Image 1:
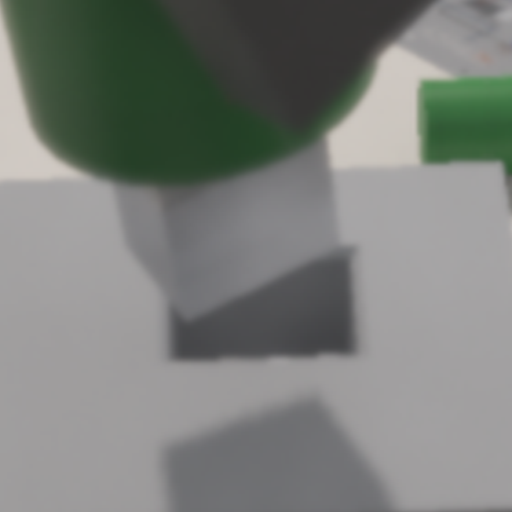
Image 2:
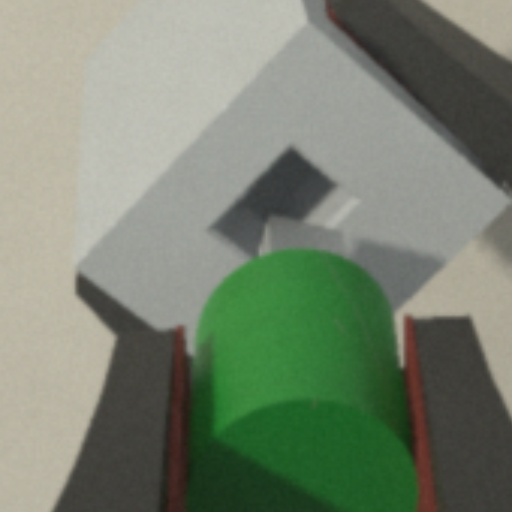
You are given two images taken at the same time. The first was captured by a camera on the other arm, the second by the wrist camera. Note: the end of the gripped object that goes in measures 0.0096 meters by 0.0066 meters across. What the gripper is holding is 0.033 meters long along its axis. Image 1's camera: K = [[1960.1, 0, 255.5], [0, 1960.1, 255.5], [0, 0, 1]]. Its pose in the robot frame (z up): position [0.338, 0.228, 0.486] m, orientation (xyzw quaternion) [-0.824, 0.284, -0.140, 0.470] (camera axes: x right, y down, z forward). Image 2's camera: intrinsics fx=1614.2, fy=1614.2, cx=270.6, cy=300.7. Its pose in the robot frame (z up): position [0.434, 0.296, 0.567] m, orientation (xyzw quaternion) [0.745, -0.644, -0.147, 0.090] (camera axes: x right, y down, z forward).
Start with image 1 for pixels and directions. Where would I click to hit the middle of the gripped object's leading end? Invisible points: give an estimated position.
[233, 250]
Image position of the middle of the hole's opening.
[261, 302]
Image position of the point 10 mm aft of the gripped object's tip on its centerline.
[209, 109]
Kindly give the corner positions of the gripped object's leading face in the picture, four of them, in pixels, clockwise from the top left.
[132, 253], [276, 184], [335, 248], [187, 321]
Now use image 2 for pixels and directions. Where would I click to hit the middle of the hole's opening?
[283, 215]
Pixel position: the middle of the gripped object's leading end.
[292, 266]
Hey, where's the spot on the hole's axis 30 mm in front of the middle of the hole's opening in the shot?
[318, 385]
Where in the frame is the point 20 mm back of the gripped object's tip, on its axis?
[297, 394]
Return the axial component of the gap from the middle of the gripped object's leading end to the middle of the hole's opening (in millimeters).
6.0
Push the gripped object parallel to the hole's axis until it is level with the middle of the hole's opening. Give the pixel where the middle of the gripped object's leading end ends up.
[286, 236]
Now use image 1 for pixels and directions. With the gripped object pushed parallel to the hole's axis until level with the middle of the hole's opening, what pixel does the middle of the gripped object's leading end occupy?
[237, 325]
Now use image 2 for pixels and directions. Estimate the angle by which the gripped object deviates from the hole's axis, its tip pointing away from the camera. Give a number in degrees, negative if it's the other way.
-2
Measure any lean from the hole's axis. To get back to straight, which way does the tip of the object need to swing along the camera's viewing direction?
Away from the camera
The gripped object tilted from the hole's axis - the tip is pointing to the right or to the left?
Right
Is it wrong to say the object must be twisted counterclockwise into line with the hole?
Yes
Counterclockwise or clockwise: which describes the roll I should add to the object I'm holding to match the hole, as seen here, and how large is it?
Clockwise, 28°.
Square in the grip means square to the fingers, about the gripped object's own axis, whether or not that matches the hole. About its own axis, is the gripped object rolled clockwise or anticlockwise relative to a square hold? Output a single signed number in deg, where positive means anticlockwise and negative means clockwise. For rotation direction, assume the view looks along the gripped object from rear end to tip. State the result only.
-17
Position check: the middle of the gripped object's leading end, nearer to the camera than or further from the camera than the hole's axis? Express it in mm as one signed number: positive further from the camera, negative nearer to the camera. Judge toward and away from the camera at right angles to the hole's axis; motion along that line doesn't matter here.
2.2
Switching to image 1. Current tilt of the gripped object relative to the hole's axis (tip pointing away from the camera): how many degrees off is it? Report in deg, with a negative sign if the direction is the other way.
-1
